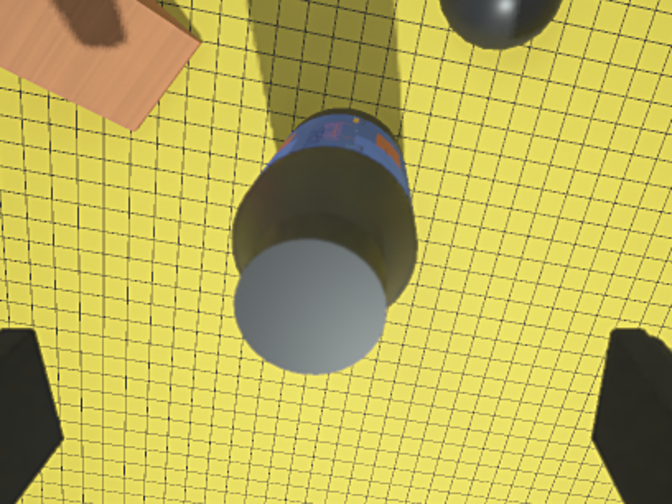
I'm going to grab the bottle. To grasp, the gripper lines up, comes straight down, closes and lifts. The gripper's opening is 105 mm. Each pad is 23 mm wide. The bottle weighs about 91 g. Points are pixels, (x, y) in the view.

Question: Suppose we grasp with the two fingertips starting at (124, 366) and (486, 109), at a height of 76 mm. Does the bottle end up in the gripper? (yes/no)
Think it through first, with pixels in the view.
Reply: Way in: clear.
The fingers overlap it by 27 mm from their tips.
Width at the pads: 37 mm
Once gripped, the pads press on it about 30° from head-on.
Weight: about 91 g
Center of mass: (333, 211), 5 mm horizontally from the middle of where it's gripped
The pads can hold that.
Answer: yes
